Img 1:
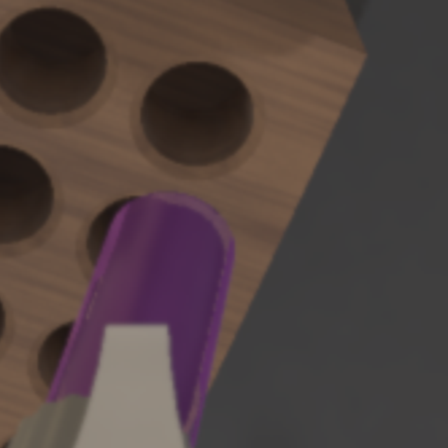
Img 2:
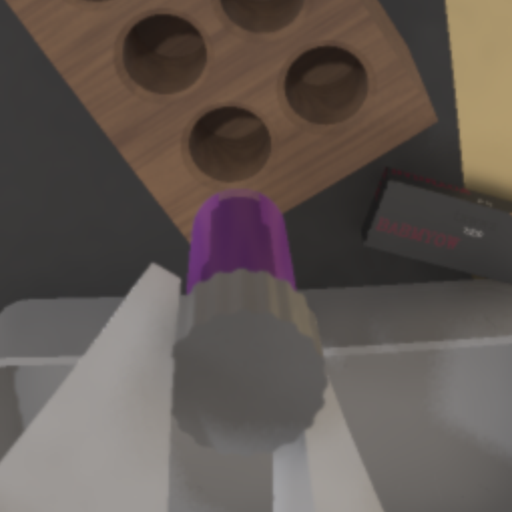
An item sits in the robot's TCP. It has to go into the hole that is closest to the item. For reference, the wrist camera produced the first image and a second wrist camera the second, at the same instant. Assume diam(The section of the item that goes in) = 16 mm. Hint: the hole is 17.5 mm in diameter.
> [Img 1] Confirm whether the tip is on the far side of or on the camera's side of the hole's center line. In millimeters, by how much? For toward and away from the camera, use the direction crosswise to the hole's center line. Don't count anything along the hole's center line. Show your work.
Img 1: tip at (172, 243), hole at (197, 118)
Img 2: tip at (238, 231), hole at (229, 148)
Let g be the gap along the axis, d the offset away from img 1's camera, and s the offset to the right in img 1
s ≈ -4.1 mm
In img 1 it looks 15.4 mm out along the axis: 0.37 g + 0.93 d + 0.02 s = 15.4
In img 2 it looks 14.1 mm out along the axis: 0.4 g - 0.44 d + 0.8 s = 14.1
Solving: g = 43.0 mm, d = -0.4 mm
So: camera's side, 0.4 mm
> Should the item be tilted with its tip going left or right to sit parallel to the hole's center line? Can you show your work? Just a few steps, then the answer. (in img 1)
Tip at (172, 243)
10 mm back along its center line: (160, 285)
If it were straight, that would be at (173, 281)
The difference has a component of 13.0 px left
At about 8.43 px/mm, that's 13.0 / 8.43 = 1.5 mm
Its tail end leans asin(1.5 / 10) = 9° that way, so its tip points right
So: left
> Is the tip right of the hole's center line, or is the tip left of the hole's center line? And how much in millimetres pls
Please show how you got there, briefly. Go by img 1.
Tip at (172, 243), hole at (197, 118)
Gap along the axis ≈ 43.3 mm
Pushed straight in, it lands at (170, 116)
Its miss has a component of 27.0 px left
Scale that way ≈ 6.57 px/mm
Offset = 27.0 / 6.57 = 4.1 mm
So: left, 4.1 mm
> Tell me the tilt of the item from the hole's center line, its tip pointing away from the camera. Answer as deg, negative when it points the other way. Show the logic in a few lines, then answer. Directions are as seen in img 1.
Tip at (172, 243)
10 mm back along its center line: (160, 285)
If it were straight, that would be at (173, 281)
The difference has a component of 4.6 px away from the camera
At about 7.37 px/mm, that's 4.6 / 7.37 = 0.6 mm
Its tail end leans asin(0.6 / 10) = 3° that way, so its tip points towards the camera
So: -3
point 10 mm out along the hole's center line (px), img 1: (199, 143)
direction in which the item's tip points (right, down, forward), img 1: [0.16, -0.43, 0.89]
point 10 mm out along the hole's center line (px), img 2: (228, 167)
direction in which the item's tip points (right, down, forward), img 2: [-0.01, -0.19, 0.98]
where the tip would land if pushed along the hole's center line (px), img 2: (242, 134)
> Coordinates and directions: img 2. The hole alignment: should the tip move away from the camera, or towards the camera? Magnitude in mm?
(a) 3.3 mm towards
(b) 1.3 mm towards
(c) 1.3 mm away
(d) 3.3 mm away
d
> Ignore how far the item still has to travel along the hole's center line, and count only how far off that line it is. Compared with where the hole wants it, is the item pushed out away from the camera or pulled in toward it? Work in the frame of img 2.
Pulled in
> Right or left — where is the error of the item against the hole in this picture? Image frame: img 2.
Right
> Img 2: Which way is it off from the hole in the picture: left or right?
Right
